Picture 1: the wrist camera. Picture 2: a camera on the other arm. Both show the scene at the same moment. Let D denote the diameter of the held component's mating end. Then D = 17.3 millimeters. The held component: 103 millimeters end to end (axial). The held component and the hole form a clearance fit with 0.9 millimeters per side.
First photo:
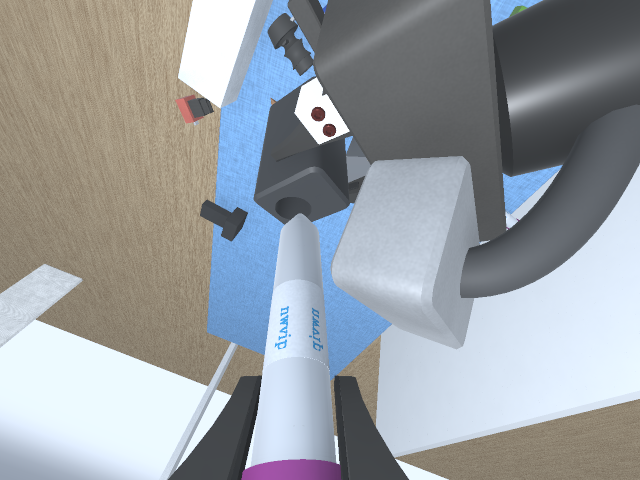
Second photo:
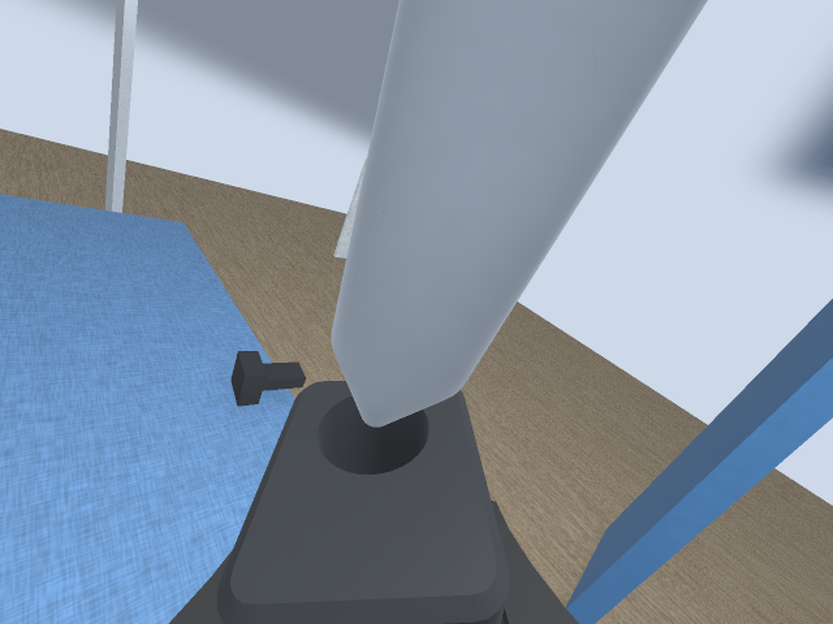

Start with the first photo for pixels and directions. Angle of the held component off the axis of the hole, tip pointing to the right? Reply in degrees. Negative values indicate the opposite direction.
0

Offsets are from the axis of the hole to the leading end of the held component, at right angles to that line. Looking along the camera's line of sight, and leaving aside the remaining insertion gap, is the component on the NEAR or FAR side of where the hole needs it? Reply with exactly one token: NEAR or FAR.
NEAR

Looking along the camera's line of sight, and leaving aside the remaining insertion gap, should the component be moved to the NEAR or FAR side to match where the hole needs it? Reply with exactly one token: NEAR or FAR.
FAR

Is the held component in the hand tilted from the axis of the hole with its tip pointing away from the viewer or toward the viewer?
Away

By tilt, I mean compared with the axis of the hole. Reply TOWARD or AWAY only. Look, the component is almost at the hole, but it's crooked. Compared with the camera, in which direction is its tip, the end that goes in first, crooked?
AWAY

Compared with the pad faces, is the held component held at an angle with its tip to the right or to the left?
Left
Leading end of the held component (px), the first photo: (300, 217)
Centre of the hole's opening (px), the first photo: (293, 209)
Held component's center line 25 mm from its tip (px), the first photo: (299, 248)
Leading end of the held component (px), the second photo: (375, 414)
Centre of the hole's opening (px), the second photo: (374, 426)
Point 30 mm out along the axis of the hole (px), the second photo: (365, 260)
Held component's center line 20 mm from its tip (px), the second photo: (414, 316)
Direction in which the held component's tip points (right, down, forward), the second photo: [-0.30, 0.74, 0.61]
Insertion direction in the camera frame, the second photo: [-0.02, 0.90, 0.44]
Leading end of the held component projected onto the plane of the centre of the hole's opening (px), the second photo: (377, 452)
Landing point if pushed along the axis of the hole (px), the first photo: (300, 204)

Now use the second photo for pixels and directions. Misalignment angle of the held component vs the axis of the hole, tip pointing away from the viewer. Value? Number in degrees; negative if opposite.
15
